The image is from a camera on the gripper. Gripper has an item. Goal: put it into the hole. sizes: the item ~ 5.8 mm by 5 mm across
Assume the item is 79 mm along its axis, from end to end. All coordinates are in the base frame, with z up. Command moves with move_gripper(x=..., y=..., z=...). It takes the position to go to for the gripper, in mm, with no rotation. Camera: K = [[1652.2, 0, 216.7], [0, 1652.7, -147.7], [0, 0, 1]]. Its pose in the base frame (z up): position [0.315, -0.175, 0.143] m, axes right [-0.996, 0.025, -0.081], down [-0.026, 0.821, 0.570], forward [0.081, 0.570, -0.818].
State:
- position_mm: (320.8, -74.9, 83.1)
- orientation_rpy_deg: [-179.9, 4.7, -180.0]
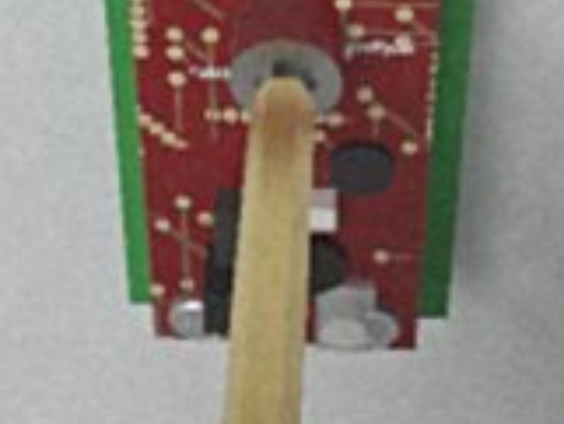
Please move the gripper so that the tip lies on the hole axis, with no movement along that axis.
move_gripper(x=320.7, y=-75.0, z=83.1)
